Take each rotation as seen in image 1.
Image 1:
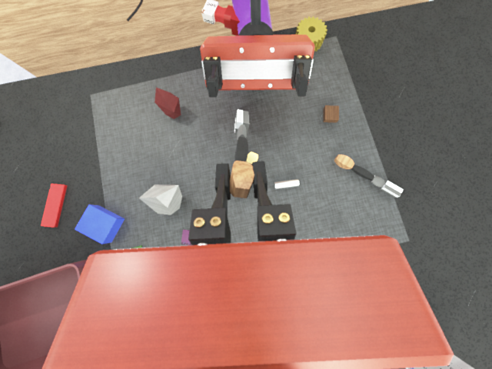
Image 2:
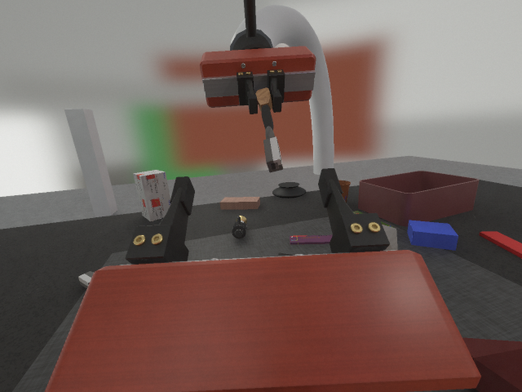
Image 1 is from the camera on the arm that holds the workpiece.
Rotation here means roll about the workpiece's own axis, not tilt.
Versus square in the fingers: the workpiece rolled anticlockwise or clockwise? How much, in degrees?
14° clockwise

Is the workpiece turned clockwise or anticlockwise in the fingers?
clockwise
